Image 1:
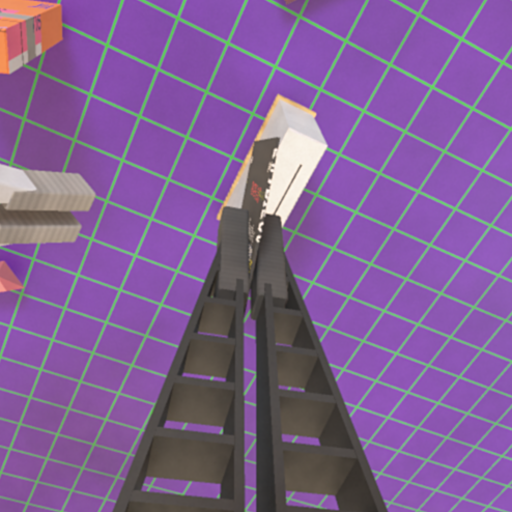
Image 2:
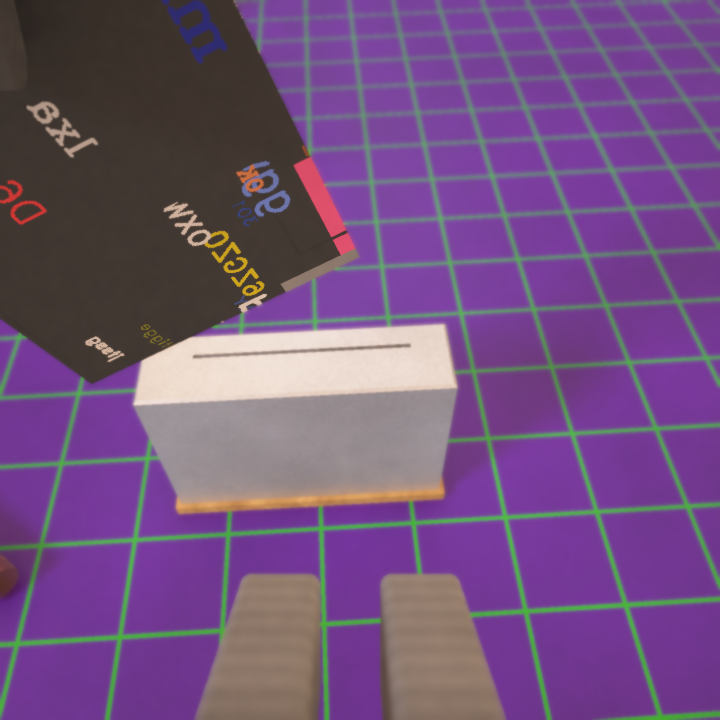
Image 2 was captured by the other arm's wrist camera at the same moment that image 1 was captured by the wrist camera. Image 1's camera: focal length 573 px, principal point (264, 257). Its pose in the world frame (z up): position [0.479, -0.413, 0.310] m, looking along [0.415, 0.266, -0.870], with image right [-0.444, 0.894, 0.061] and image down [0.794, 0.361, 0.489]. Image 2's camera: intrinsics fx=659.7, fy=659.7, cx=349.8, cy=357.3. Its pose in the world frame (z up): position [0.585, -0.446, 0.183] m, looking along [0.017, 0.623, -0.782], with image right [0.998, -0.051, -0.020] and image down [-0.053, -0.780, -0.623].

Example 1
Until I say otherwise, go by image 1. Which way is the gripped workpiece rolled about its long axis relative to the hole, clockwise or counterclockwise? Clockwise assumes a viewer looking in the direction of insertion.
Counterclockwise
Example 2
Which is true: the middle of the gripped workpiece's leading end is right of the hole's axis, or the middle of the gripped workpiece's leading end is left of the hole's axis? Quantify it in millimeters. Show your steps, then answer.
Tip at (242, 207), hole at (275, 212)
Gap along the axis ≈ 39.3 mm
Pushed straight in, it lands at (240, 172)
Its miss has a component of 29.7 px left
Scale that way ≈ 2.09 px/mm
Offset = 29.7 / 2.09 = 14.2 mm
Answer: 14.2 mm left
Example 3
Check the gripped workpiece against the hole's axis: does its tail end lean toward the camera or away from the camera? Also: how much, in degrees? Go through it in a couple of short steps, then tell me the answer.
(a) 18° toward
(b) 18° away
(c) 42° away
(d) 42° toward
If it were straight, the gripped workpiece would be seen about 24° from end-on
It's seen about 6° from end-on
Its tail end leans 24 - 6 = 18° toward the camera, so its tip points away from the camera
Answer: a
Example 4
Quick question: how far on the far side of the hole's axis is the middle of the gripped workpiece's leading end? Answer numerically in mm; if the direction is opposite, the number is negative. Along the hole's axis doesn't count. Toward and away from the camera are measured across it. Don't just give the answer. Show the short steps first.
Image 1: tip at (242, 207), hole at (275, 212)
Image 2: tip at (222, 321), hole at (302, 351)
Let g be the gap along the axis, d the offset away from image 1's camera, and s the offset to the right in image 1
s ≈ -14.2 mm
In image 1 it looks -4.5 mm out along the axis: 0.43 g + 0.9 d + 0.05 s = -4.5
In image 2 it looks 7.0 mm out along the axis: 0.64 g + 0.36 d + 0.68 s = 7.0
Solving: g = 38.8 mm, d = -22.8 mm
Answer: -22.8
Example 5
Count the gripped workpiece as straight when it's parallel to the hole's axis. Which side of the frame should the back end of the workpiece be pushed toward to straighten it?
Left
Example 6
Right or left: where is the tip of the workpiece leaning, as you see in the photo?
left
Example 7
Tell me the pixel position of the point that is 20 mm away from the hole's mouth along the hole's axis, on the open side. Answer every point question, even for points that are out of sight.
(278, 230)
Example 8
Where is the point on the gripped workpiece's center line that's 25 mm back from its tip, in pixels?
(245, 214)
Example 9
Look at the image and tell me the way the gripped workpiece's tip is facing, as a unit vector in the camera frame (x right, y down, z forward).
[-0.09, -0.19, 0.98]
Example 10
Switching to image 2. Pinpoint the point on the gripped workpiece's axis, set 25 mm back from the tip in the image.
(143, 231)
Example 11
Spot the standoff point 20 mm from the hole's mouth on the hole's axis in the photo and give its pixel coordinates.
(295, 295)
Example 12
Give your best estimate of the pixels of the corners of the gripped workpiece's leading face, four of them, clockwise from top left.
(98, 378), (351, 257), (353, 261), (98, 381)
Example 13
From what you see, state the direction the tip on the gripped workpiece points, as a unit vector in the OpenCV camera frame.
[0.31, 0.48, 0.82]
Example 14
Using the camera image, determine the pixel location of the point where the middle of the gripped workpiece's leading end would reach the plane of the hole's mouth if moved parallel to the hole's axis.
(252, 437)
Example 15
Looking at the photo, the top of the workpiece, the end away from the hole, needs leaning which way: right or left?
right
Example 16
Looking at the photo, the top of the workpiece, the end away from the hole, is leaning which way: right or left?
left
